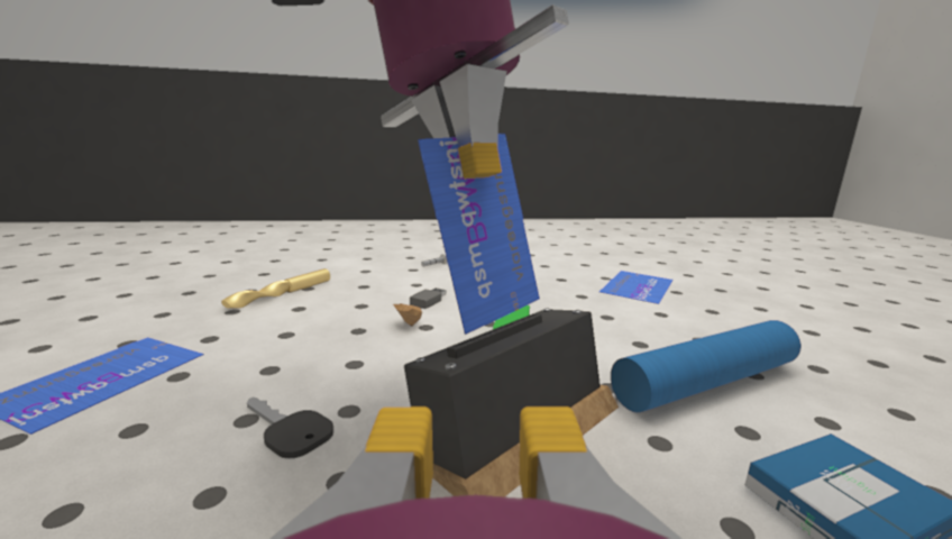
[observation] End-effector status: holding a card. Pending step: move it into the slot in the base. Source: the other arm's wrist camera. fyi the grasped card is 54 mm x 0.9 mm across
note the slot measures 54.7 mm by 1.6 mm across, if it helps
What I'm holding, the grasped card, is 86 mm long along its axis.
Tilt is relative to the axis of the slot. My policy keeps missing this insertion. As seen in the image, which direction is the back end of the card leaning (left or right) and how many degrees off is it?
Left, 4 degrees

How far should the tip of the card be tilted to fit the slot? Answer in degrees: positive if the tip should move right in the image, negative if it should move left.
-4°

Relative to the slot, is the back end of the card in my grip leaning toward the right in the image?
No

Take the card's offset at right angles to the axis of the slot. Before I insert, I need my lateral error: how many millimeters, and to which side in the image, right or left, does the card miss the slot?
4.5 mm, right

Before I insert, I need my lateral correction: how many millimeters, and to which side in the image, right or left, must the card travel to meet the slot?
4.5 mm, left

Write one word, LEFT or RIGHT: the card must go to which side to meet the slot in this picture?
LEFT

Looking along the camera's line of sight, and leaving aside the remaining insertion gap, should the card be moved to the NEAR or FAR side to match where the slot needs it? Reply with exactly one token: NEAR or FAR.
NEAR
